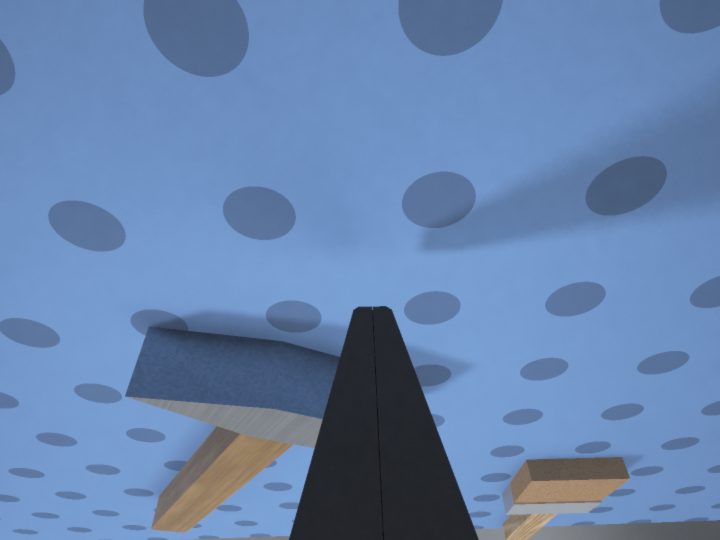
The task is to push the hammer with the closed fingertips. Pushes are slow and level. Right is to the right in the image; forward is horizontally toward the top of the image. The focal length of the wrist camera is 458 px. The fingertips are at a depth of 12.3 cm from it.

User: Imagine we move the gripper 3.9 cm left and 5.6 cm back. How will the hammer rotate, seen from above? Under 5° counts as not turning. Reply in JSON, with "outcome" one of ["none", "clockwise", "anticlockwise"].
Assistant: {"outcome": "anticlockwise"}
